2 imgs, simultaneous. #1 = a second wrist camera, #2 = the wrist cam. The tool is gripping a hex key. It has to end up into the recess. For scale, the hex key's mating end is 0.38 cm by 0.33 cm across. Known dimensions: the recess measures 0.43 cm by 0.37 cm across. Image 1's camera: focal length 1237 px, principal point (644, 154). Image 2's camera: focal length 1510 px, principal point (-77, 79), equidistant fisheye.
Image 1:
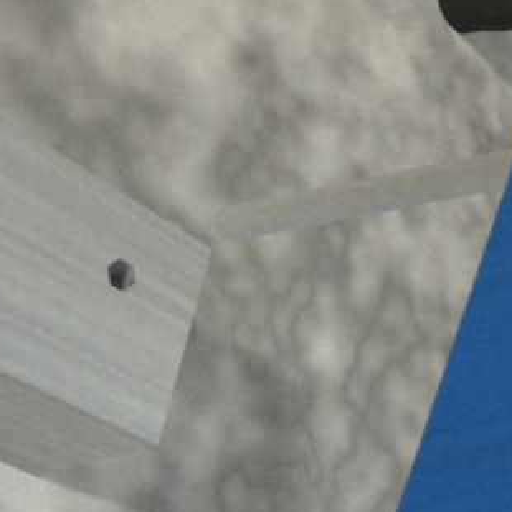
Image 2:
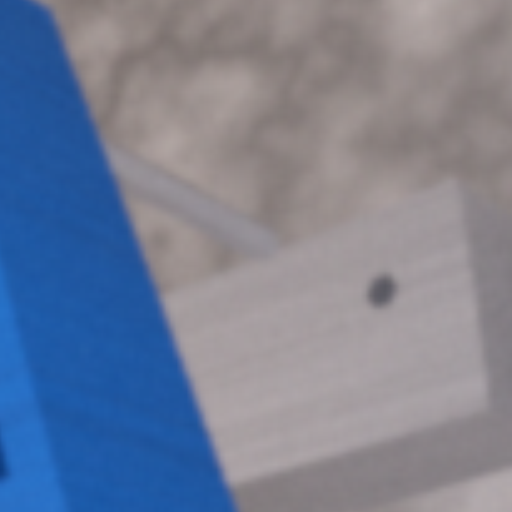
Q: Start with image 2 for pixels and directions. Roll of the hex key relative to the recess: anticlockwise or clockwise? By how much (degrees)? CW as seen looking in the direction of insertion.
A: 2.7° anticlockwise
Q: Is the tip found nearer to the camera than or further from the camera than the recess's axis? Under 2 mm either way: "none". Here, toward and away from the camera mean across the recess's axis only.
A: none
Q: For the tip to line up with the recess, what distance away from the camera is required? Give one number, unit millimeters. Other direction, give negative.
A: -1.6
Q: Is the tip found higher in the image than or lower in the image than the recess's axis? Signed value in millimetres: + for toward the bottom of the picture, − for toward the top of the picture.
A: +1.5
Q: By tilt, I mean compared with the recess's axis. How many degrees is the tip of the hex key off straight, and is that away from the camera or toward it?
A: 6.8°, away from the camera
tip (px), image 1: (225, 224)
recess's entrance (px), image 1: (121, 275)
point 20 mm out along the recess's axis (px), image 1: (244, 231)
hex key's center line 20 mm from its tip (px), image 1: (371, 195)
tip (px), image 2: (265, 244)
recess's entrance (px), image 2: (382, 291)
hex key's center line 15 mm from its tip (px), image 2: (185, 202)
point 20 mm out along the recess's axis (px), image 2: (278, 235)
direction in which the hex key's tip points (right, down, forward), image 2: [0.67, 0.35, 0.65]
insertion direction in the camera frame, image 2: [0.74, 0.38, 0.56]
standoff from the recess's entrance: 19.2 mm
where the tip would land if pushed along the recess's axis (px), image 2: (366, 297)
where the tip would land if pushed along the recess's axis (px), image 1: (107, 267)
